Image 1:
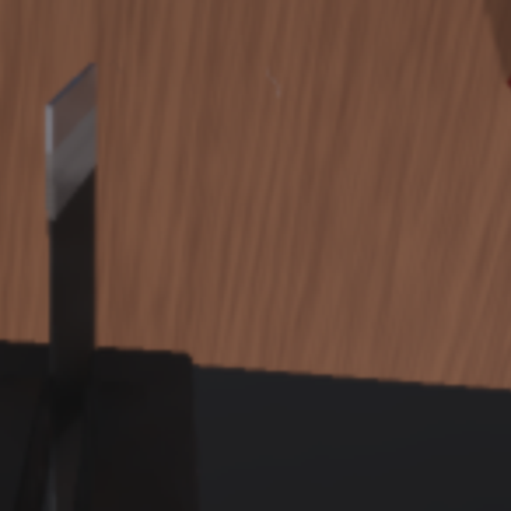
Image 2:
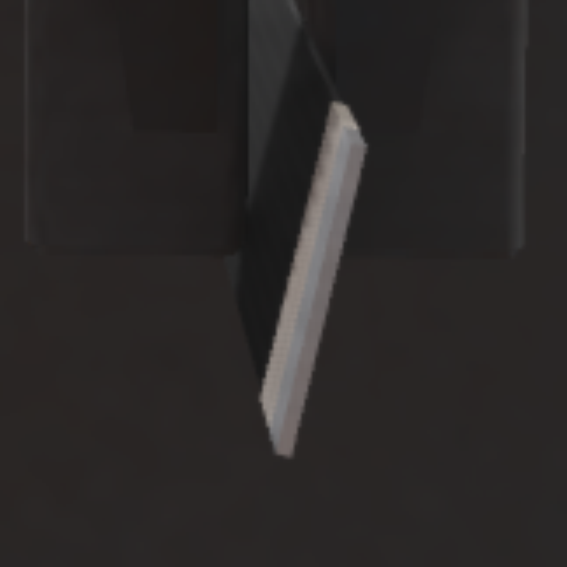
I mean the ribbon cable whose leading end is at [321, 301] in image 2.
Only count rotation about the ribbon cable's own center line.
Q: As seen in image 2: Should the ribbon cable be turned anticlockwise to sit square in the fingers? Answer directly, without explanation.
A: yes
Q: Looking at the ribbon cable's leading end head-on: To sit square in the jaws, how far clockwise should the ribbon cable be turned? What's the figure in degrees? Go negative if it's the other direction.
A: -13
